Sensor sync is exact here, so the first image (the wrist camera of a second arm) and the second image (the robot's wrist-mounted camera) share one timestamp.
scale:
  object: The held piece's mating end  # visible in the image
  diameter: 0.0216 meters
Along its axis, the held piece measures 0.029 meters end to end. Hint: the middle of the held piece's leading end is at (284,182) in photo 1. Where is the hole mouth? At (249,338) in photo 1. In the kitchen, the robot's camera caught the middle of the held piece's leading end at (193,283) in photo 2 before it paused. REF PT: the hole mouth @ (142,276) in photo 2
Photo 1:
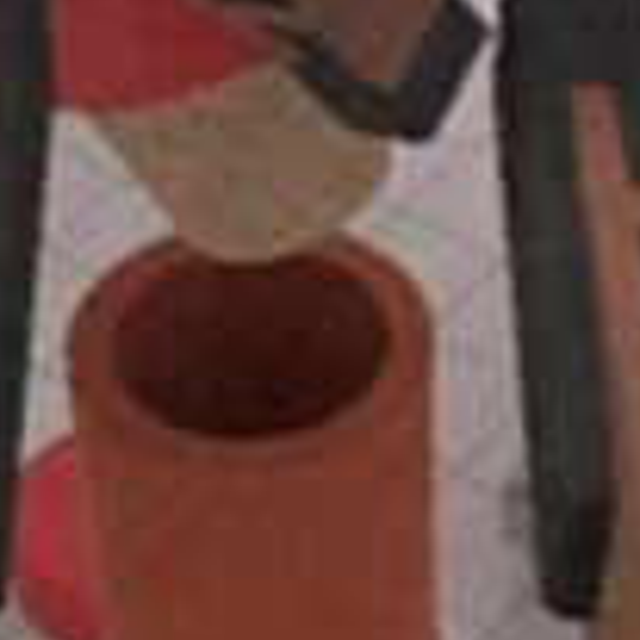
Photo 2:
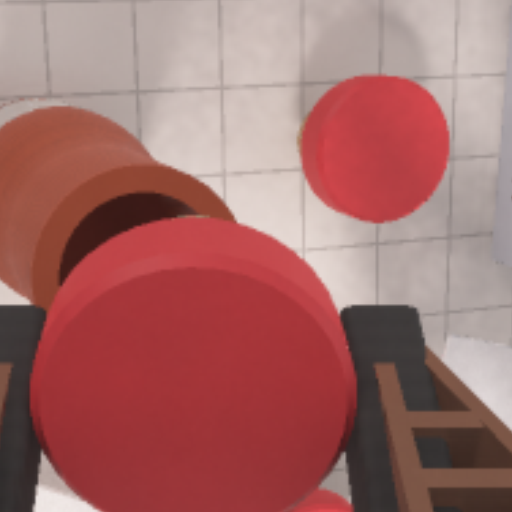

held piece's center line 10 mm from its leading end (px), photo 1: (234,76)
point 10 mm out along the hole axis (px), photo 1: (243,239)
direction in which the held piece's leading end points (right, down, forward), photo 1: [0.36, 0.78, 0.52]
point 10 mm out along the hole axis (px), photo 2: (161,292)
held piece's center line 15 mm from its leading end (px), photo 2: (193,340)
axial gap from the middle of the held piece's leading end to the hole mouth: 0.0154 m
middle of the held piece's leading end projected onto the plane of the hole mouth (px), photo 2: (161,258)
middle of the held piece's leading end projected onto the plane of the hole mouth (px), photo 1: (292,337)

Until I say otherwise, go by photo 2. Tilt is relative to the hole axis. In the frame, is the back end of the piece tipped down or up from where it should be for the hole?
down

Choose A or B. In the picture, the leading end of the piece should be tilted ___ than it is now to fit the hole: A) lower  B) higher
A

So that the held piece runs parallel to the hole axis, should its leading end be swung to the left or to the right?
left

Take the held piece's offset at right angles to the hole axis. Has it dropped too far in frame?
No

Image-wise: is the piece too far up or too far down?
Too far up
